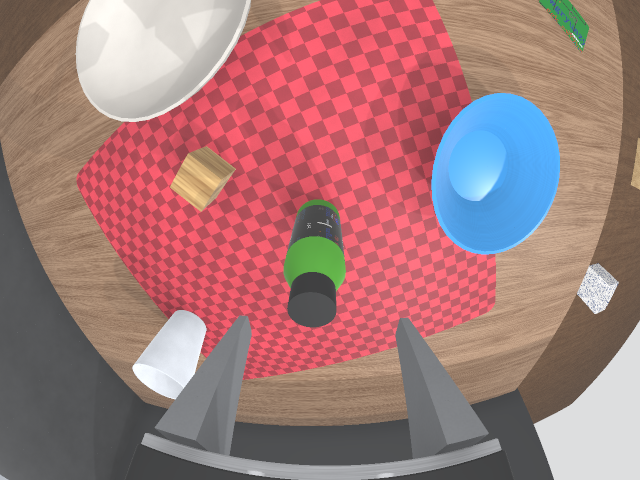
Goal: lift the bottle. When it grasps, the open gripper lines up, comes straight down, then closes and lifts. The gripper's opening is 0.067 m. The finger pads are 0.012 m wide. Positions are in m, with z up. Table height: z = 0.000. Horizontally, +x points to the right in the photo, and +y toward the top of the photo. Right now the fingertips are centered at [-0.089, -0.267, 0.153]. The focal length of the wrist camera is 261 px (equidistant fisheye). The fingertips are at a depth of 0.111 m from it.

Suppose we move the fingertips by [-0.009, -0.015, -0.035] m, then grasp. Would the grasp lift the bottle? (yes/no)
yes
